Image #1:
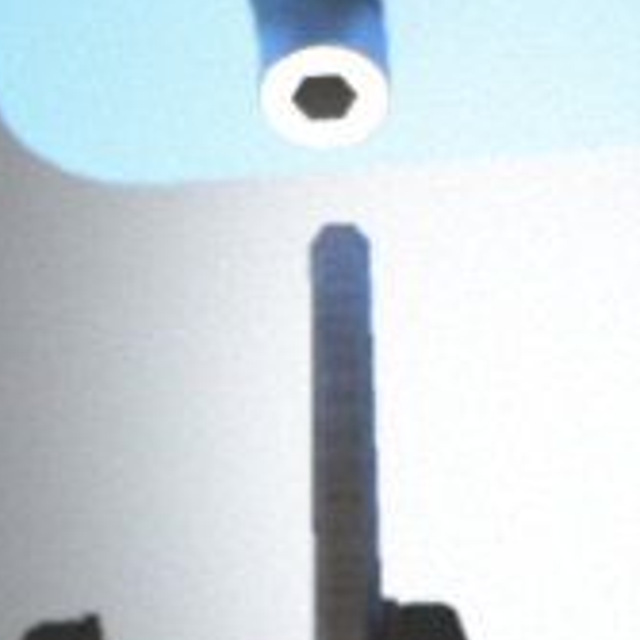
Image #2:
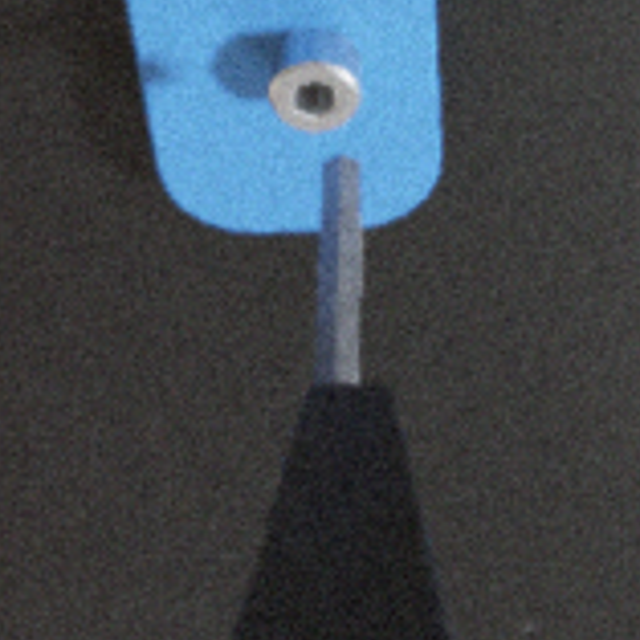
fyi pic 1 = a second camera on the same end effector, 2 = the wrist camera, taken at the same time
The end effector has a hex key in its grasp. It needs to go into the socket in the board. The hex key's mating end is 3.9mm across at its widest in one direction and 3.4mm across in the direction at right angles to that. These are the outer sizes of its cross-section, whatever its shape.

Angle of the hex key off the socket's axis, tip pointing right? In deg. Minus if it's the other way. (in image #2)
0.0
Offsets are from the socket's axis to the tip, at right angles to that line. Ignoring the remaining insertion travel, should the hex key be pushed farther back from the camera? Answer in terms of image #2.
Yes.
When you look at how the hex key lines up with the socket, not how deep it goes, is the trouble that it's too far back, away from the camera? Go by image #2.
No
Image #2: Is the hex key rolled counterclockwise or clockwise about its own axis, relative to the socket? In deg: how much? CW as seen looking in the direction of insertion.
Clockwise, 1.5 deg
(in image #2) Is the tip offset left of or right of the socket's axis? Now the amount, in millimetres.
Right, 2.8 mm
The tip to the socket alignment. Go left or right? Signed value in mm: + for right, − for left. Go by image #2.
-2.8
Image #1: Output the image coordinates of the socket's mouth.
(324, 97)
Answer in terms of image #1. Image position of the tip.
(340, 239)
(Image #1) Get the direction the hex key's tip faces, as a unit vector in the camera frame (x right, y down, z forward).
[-0.03, -0.68, 0.73]
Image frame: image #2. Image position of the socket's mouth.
(314, 100)
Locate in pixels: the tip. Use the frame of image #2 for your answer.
(342, 168)
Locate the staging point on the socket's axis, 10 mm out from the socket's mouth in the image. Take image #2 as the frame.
(310, 171)
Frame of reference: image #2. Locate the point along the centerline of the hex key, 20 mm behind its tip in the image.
(337, 333)
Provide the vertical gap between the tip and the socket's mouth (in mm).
10.5 mm
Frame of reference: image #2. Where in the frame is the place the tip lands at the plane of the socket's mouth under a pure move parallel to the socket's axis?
(344, 94)
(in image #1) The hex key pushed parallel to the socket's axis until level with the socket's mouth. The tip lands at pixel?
(337, 130)
